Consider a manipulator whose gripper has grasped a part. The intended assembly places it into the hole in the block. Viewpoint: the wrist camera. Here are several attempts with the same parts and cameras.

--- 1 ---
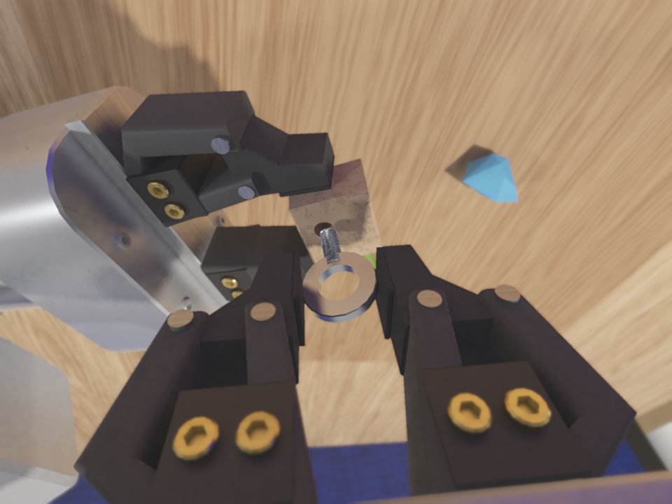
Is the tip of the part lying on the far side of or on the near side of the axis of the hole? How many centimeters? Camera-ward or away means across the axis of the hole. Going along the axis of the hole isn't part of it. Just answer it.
0.1 cm to the near side
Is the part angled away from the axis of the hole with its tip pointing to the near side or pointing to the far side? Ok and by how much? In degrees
2 deg to the near side
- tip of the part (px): (328, 233)
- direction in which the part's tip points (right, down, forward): [-0.17, -0.73, 0.66]
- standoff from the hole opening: 0.3 cm

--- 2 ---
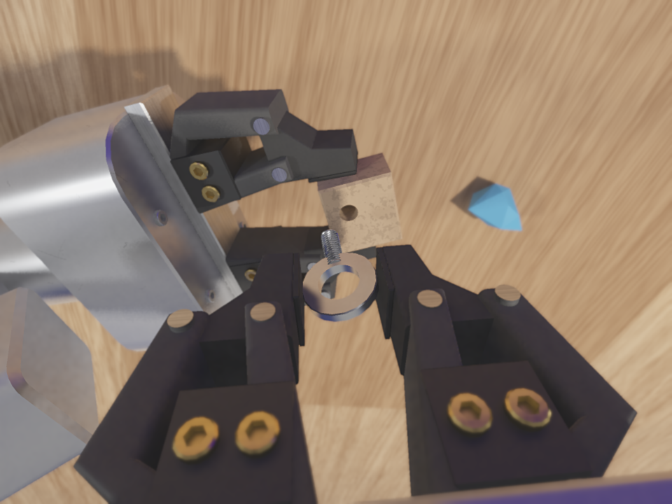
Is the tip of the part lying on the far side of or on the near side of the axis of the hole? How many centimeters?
0.1 cm to the near side
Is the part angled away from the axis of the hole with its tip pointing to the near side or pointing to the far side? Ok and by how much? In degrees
9 deg to the near side
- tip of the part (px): (329, 235)
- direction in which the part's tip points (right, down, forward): [-0.15, -0.70, 0.70]
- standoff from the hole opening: 1.2 cm

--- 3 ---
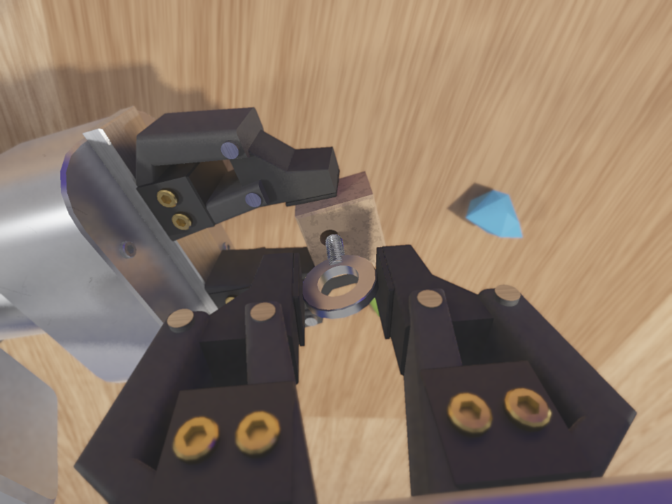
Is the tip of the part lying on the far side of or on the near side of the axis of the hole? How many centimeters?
0.0 cm
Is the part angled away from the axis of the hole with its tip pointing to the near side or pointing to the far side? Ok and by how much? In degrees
1 deg to the near side
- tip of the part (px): (334, 240)
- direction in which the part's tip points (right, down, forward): [-0.08, -0.61, 0.79]
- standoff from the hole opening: 0.1 cm

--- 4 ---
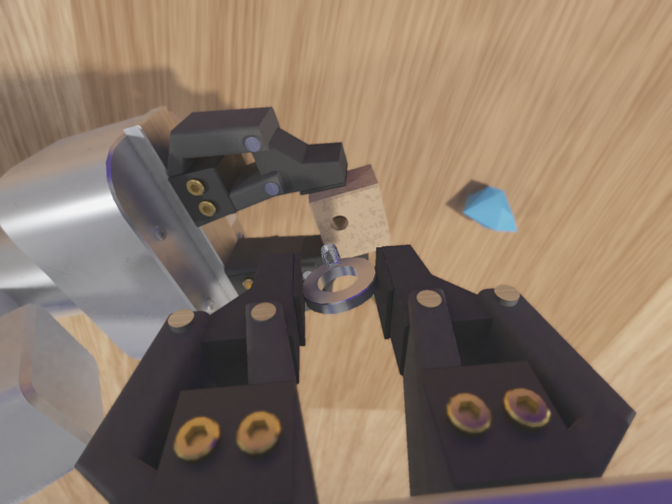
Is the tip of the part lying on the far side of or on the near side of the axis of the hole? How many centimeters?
0.1 cm to the near side
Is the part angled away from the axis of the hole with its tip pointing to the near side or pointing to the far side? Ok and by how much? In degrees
9 deg to the far side
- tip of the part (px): (329, 250)
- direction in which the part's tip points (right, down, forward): [-0.16, -0.45, 0.88]
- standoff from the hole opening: 1.5 cm

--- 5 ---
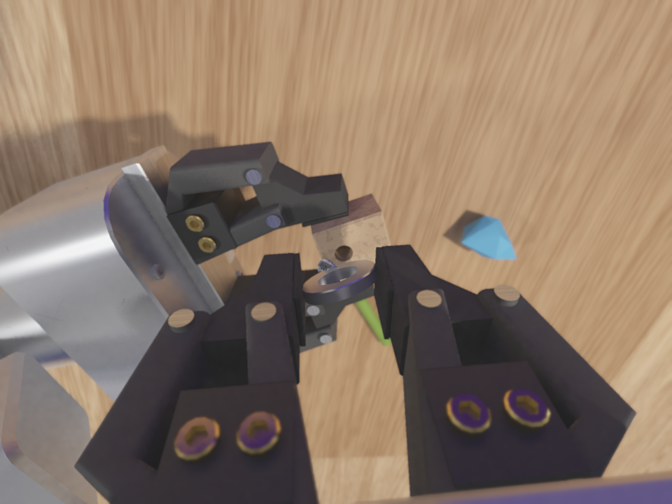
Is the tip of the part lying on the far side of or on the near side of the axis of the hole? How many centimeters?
0.2 cm to the near side
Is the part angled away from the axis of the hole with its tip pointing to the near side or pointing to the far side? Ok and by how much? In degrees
19 deg to the far side
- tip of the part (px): (325, 266)
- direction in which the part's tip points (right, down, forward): [-0.22, -0.15, 0.96]
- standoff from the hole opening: 0.8 cm

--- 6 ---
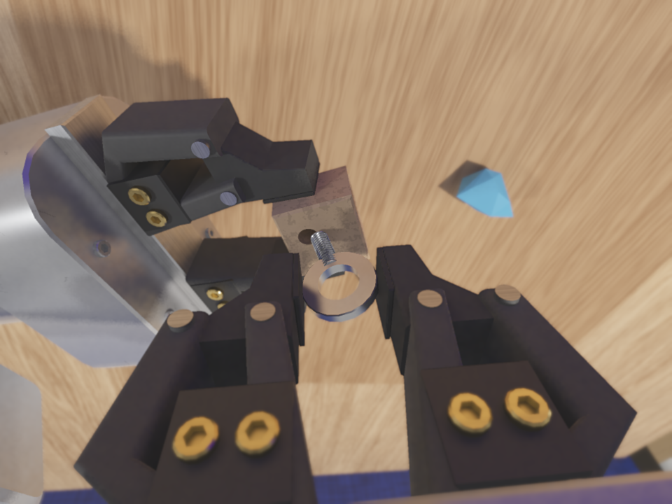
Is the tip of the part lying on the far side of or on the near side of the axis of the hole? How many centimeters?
0.0 cm
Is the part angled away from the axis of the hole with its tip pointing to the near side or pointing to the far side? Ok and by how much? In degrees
2 deg to the near side
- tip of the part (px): (318, 237)
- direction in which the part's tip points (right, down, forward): [-0.31, -0.67, 0.67]
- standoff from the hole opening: 0.1 cm

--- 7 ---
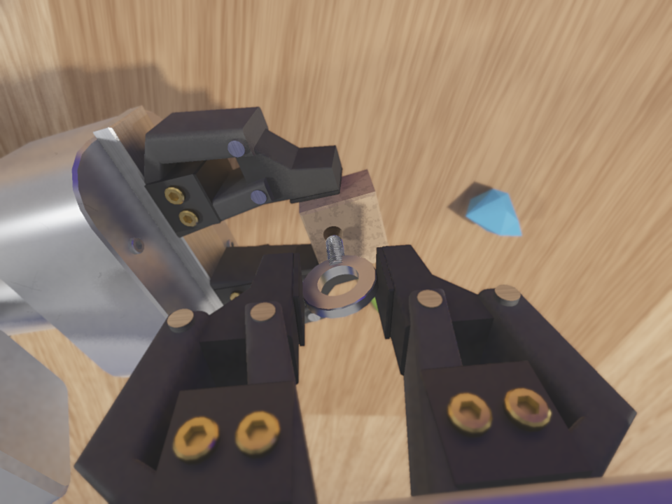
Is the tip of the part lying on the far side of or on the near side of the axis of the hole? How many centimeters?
0.0 cm
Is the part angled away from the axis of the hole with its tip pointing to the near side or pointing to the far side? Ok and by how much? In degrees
0 deg
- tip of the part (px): (334, 241)
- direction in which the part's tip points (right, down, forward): [-0.08, -0.59, 0.80]
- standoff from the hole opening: 0.4 cm

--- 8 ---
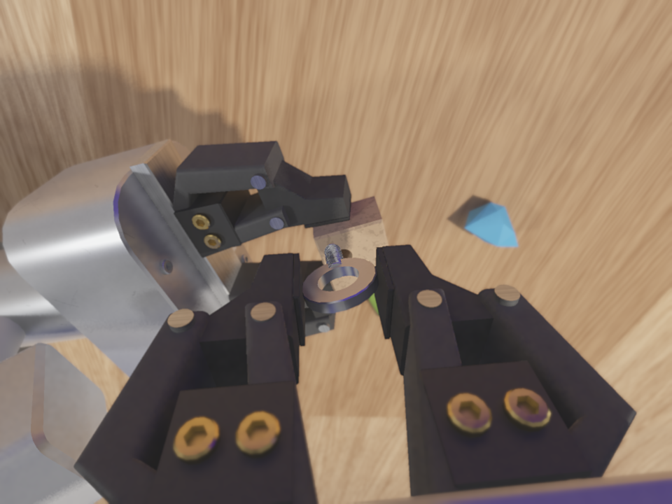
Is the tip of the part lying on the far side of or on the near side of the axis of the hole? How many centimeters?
1.0 cm to the near side
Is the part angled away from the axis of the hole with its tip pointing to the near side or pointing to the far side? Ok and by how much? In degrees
10 deg to the far side
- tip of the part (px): (332, 251)
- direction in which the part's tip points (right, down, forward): [-0.11, -0.44, 0.89]
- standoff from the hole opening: 0.9 cm
